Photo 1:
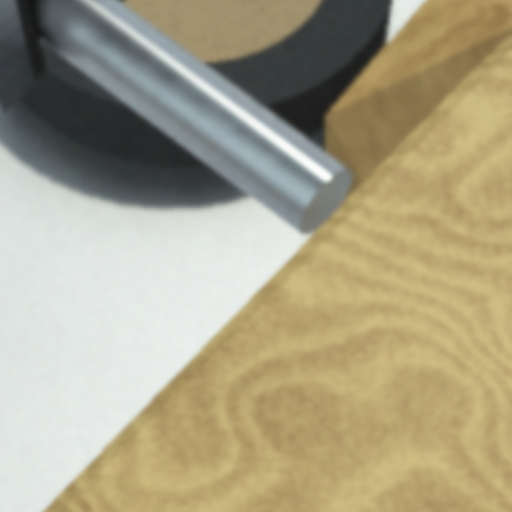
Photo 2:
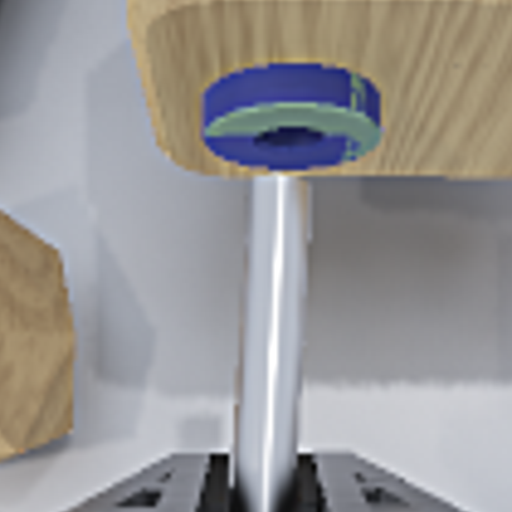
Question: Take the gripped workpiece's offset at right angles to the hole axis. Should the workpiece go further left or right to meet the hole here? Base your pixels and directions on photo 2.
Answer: right

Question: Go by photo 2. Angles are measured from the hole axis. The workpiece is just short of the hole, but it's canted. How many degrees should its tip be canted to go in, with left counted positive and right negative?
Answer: +4°

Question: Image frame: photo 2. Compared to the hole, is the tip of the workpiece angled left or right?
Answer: Right.

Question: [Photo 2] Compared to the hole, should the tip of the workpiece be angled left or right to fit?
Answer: Left.
